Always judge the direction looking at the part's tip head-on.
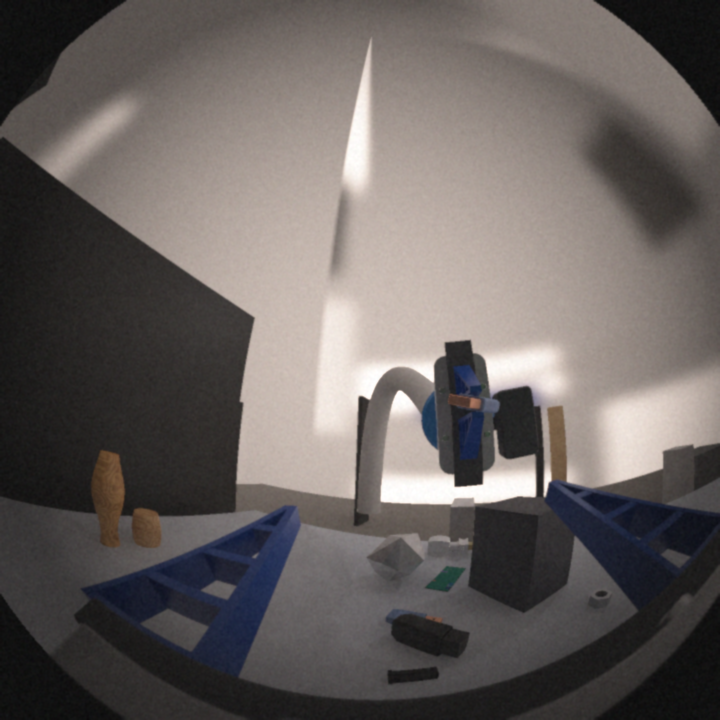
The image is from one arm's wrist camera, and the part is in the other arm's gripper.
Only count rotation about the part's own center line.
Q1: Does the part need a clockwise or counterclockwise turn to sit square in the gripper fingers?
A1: counterclockwise
